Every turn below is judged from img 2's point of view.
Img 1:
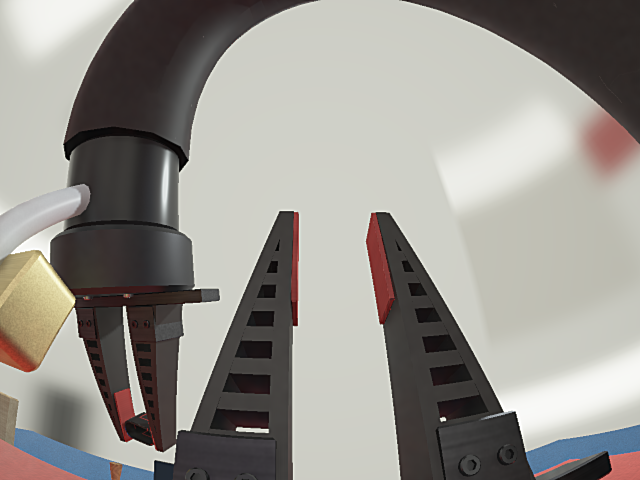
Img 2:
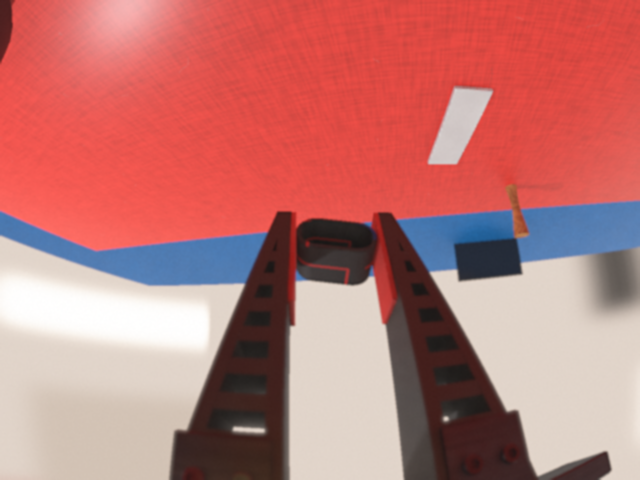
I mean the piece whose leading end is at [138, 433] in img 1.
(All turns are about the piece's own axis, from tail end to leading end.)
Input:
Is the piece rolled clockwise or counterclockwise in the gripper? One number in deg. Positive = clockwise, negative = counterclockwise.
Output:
+9
